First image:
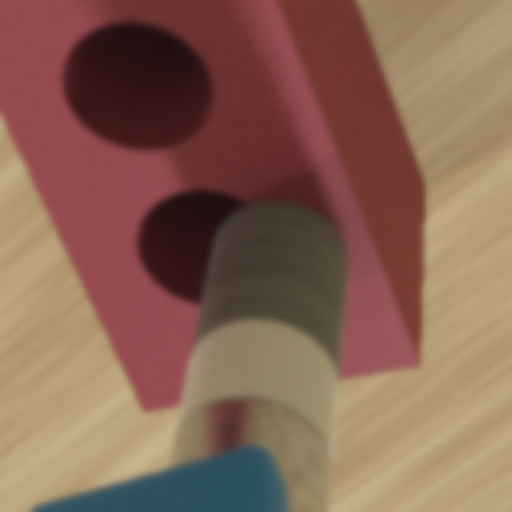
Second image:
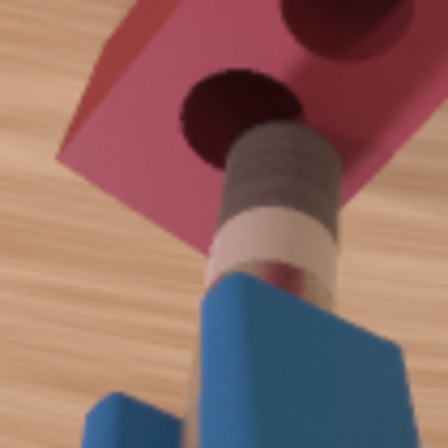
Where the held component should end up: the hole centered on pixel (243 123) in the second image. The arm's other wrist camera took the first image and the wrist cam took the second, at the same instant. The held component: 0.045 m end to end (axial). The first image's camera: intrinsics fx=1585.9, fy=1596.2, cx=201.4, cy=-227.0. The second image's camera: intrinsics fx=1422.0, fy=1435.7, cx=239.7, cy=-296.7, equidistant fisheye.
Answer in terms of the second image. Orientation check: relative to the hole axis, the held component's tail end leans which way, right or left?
right
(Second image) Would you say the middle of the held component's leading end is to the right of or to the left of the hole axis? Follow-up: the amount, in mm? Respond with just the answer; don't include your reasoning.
right, 4.4 mm
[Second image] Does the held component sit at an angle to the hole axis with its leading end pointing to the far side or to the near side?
far side
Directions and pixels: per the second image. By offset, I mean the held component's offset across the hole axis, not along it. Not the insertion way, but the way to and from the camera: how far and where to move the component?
3.7 mm closer to the camera
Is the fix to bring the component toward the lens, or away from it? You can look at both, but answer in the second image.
Toward the lens, 3.7 mm.
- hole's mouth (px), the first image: (208, 249)
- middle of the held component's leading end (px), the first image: (281, 254)
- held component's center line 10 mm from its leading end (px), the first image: (268, 345)
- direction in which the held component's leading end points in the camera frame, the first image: [0.14, -0.37, 0.92]
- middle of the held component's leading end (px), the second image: (284, 168)
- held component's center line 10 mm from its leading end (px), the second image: (277, 233)
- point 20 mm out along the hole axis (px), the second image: (211, 261)
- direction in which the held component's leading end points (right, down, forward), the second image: [0.08, -0.26, 0.96]
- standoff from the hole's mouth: 0.4 mm
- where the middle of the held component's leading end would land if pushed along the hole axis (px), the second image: (284, 166)
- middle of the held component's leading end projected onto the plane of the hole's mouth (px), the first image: (281, 250)
